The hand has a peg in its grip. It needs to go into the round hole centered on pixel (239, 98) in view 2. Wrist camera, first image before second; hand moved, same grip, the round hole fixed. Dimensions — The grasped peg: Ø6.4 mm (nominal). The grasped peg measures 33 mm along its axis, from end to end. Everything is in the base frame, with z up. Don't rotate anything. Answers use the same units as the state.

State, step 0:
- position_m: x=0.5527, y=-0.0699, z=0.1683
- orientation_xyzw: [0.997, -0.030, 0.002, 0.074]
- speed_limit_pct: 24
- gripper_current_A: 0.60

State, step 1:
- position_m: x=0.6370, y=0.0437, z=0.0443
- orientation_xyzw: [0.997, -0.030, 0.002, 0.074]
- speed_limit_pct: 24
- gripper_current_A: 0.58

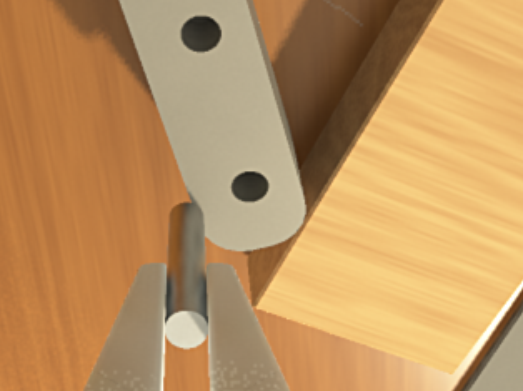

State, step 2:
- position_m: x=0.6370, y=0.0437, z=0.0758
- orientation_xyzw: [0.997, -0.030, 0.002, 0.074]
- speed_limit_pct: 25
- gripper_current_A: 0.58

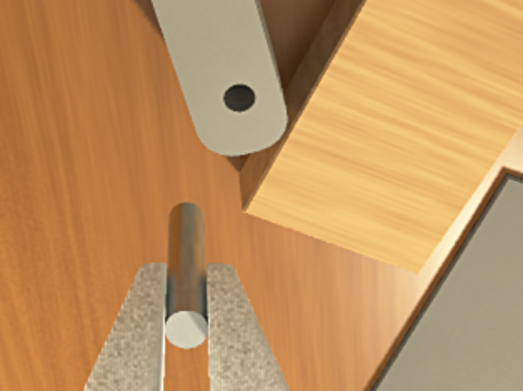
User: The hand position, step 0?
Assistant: x=0.5527, y=-0.0699, z=0.1683
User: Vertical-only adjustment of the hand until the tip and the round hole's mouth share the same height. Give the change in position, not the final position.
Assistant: x=0.0000, y=0.0000, z=-0.0321
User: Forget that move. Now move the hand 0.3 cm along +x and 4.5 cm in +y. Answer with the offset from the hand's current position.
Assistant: x=0.0030, y=0.0450, z=0.0000
